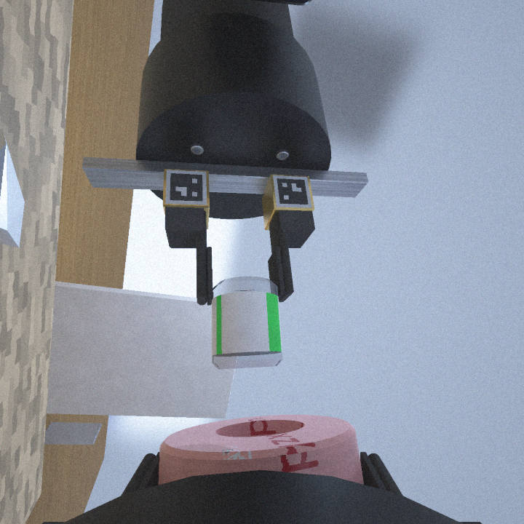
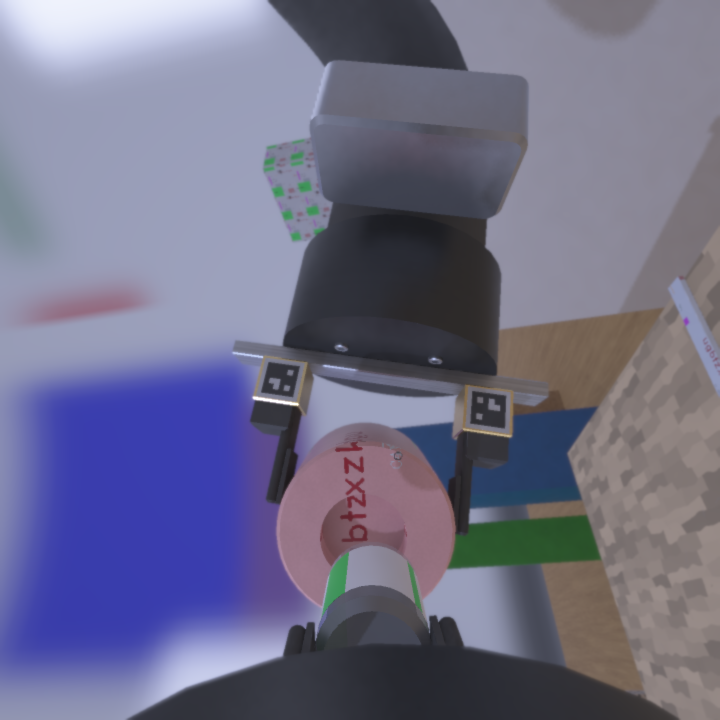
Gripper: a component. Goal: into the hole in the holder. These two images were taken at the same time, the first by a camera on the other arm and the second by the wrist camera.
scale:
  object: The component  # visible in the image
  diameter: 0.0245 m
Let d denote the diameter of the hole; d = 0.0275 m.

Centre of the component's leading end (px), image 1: [247, 367]
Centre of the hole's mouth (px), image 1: [260, 427]
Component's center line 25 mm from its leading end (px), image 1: [245, 296]
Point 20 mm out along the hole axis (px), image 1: [256, 359]
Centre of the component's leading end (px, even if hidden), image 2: [372, 583]
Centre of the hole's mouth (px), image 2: [363, 537]
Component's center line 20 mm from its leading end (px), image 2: [373, 631]
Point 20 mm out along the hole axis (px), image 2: [363, 569]
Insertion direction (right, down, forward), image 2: [0.01, 0.00, 1.00]
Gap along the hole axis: 17.8 mm
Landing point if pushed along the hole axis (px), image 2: [371, 553]
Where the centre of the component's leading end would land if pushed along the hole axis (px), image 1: [250, 425]
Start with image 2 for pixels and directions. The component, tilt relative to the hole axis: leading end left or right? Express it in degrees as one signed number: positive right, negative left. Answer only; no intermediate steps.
1
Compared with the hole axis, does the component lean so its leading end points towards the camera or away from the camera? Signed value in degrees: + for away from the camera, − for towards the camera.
1
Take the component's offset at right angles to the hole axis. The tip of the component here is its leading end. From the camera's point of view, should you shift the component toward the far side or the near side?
The near side
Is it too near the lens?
No
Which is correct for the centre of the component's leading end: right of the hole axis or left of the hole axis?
Right
